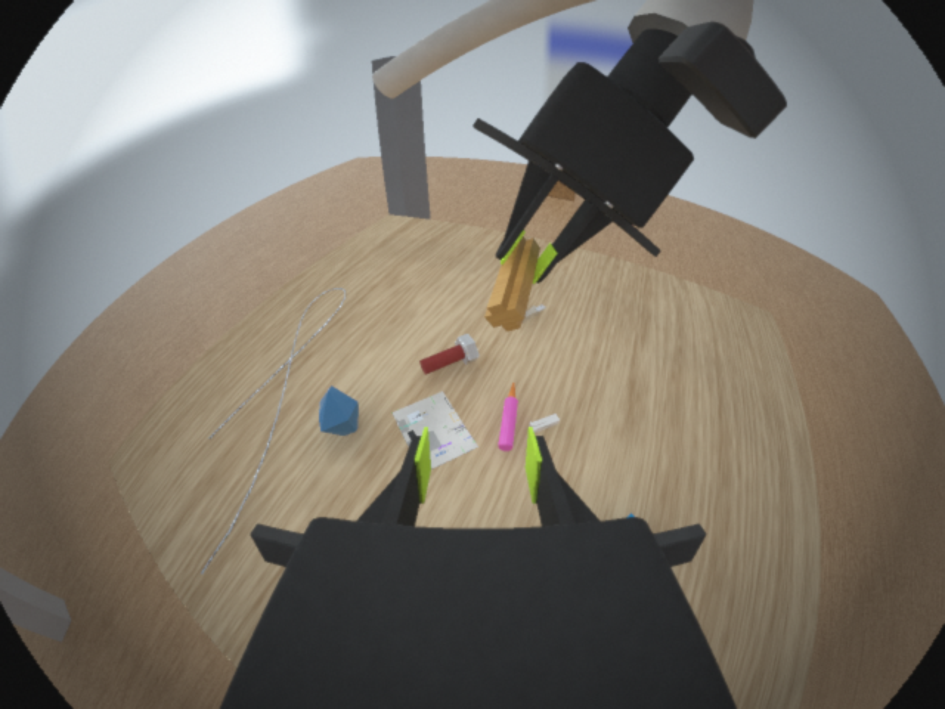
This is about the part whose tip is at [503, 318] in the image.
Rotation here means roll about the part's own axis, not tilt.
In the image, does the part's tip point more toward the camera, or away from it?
toward
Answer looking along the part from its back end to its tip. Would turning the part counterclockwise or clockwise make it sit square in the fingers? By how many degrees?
26° clockwise
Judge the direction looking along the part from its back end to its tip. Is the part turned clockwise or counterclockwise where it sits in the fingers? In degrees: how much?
26° counterclockwise
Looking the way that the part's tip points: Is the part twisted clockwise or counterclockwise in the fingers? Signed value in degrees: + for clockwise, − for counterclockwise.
-26
